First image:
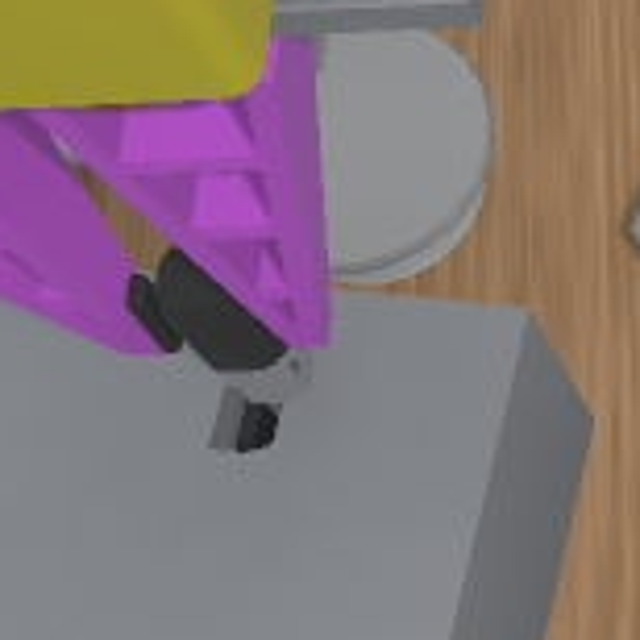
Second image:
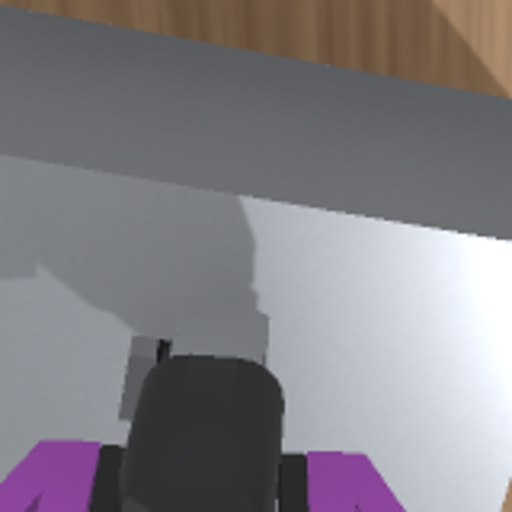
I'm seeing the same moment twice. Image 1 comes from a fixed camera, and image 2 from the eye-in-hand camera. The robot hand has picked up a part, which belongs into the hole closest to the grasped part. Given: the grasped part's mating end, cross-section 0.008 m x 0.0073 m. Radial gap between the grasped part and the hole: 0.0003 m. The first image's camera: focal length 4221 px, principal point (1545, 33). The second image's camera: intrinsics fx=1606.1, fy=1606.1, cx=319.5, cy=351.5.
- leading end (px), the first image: (284, 373)
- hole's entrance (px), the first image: (247, 420)
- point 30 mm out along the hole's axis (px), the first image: (173, 325)
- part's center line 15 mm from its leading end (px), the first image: (240, 324)
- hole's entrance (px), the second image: (170, 384)
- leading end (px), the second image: (225, 340)
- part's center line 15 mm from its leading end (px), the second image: (209, 430)
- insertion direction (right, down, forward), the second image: [-0.05, -0.49, 0.87]
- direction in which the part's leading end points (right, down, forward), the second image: [0.03, -0.47, 0.88]
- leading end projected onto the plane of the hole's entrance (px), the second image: (225, 331)
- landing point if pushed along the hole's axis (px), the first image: (288, 378)
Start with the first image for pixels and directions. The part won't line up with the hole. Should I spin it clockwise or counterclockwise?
Spin it 8° clockwise.
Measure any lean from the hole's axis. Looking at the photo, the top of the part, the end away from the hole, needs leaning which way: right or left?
right
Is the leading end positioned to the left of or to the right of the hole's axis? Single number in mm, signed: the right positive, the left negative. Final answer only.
4.5
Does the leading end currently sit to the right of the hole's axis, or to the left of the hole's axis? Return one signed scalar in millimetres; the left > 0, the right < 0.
-4.5
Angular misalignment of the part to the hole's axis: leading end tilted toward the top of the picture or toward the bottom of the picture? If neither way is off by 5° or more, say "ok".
ok
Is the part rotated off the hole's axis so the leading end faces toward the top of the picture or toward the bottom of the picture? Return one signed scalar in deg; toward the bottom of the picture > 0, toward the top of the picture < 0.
1
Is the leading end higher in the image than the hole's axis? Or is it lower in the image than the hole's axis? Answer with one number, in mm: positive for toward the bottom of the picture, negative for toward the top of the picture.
-5.6
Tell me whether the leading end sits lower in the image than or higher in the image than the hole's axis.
higher
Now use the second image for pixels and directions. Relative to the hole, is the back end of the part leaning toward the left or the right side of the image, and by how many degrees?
Toward the left side, 5 degrees
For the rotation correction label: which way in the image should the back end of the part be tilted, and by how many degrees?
Right, 5°
